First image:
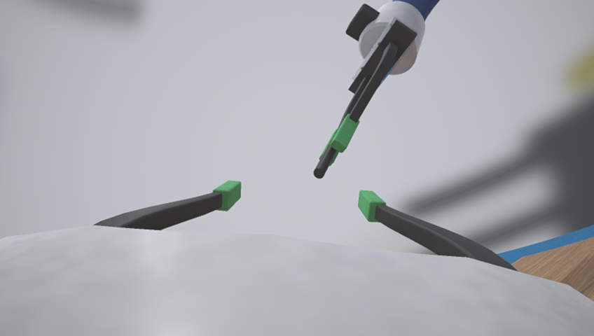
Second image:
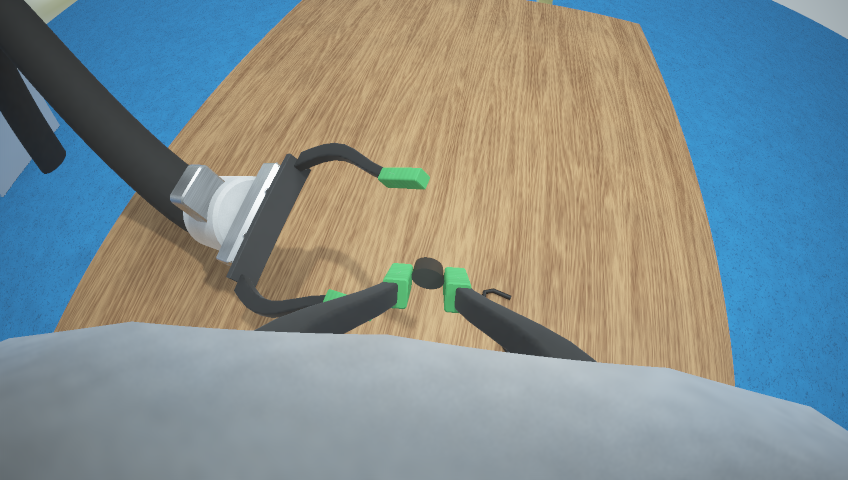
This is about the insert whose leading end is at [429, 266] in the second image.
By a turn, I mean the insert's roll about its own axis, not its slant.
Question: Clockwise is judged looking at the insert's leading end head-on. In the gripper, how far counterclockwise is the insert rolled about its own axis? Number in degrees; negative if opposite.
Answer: +9.9
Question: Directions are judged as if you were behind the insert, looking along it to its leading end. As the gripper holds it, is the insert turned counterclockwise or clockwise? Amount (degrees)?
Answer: Clockwise, 9.9°
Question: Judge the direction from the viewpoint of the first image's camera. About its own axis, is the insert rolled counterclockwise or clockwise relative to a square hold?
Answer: Counterclockwise
